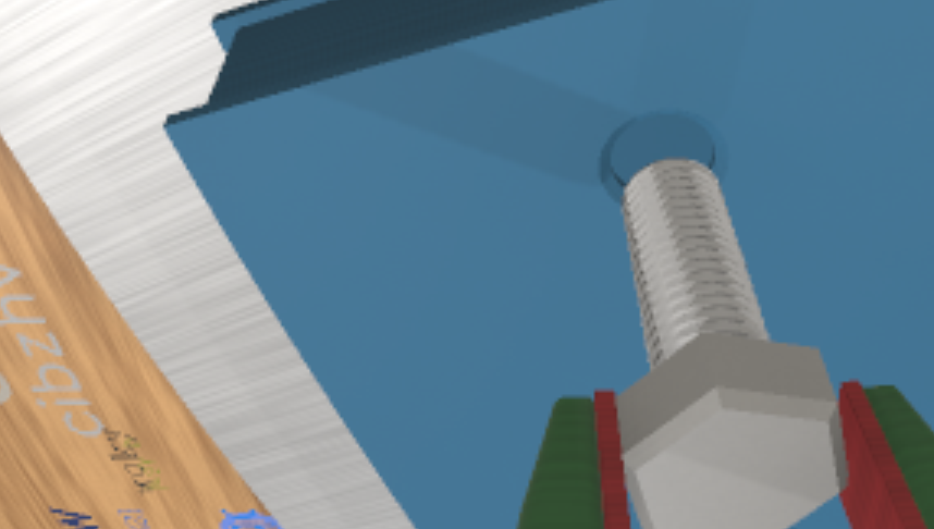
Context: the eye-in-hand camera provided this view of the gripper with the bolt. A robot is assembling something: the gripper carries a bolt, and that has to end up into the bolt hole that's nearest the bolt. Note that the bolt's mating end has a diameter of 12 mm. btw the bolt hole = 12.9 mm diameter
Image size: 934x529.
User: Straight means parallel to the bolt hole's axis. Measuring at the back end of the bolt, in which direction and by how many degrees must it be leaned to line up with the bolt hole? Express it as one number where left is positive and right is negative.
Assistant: +2°
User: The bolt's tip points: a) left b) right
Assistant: a
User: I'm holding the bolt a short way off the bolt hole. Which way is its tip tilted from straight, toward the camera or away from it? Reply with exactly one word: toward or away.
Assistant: away
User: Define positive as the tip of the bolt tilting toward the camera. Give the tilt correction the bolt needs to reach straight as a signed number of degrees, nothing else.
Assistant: 5
